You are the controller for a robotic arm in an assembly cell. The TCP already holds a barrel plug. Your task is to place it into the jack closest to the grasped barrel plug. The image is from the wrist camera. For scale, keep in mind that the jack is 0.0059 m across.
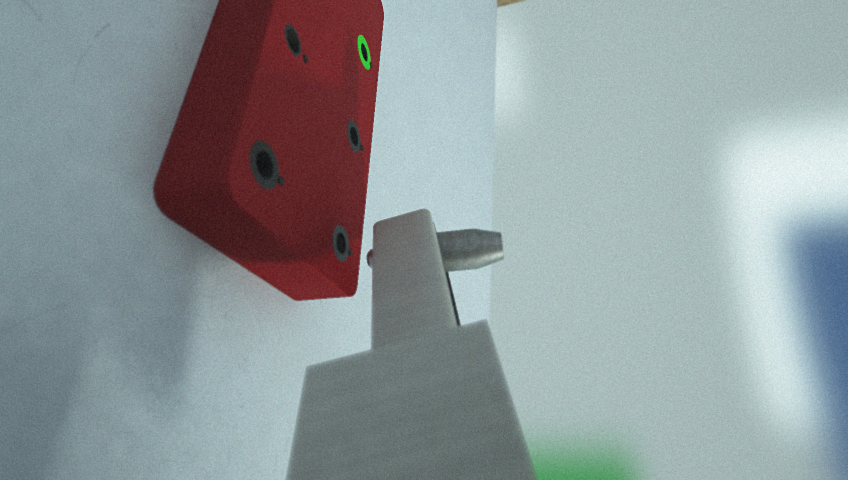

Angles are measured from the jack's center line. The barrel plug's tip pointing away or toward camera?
toward
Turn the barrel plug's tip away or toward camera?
away
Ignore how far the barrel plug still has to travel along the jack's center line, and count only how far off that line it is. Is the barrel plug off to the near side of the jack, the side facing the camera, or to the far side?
far
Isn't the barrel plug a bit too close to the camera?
No
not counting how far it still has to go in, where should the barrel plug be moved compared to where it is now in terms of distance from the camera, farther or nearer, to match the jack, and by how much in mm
nearer, 3.7 mm
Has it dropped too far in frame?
Yes
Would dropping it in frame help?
No
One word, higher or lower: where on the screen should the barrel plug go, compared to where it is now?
higher
